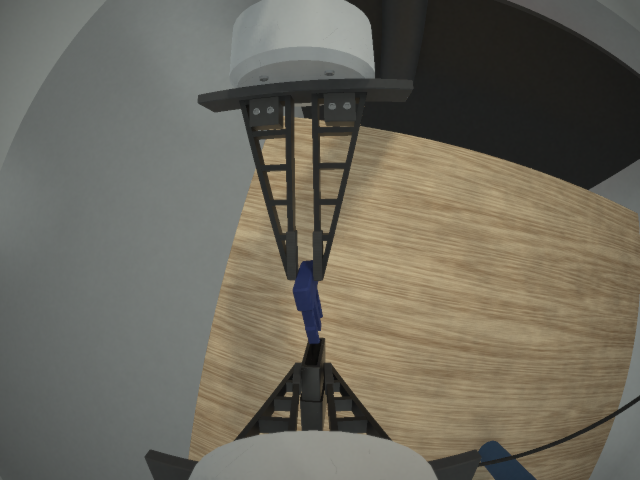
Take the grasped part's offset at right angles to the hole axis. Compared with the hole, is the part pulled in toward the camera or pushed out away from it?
Pushed out
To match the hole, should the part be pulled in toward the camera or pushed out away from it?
Pulled in
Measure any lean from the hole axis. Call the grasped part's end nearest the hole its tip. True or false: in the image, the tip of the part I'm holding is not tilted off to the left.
True
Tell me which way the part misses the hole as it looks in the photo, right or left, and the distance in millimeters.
Right, 1.8 millimeters
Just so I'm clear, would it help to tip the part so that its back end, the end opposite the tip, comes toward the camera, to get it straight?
No
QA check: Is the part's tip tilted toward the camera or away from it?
The tip is tilted 10.7° away from the camera.
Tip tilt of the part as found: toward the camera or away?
As found, the tip is tilted 10.7° away from the camera.
